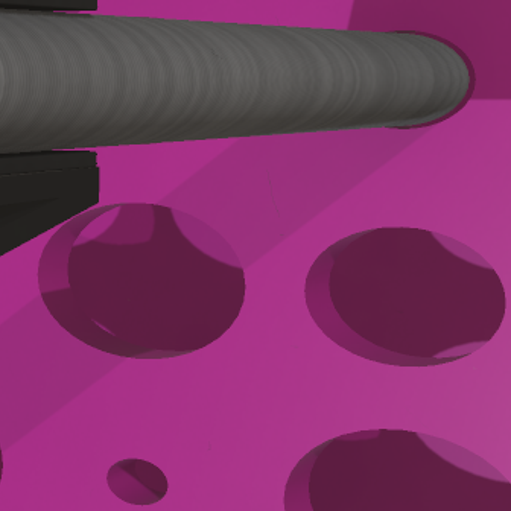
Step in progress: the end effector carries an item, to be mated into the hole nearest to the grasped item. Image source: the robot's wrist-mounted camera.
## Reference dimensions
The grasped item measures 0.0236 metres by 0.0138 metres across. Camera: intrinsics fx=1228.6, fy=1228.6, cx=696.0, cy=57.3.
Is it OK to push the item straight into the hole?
Yes. It's lined up and straight, so push it straight in.
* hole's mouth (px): (402, 79)
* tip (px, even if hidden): (403, 79)
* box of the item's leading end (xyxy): [343, 41, 464, 117]
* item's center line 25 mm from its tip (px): (299, 80)
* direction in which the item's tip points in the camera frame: [0.32, 0.01, 0.95]
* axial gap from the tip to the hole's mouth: 0.2 mm
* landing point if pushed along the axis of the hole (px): (403, 79)
